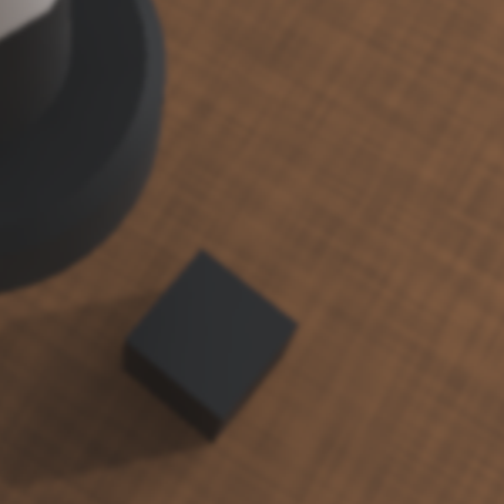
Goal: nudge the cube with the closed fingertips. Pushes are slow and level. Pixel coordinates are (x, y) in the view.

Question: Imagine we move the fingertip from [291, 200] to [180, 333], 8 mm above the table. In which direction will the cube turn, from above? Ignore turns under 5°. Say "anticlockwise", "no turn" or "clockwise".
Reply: anticlockwise
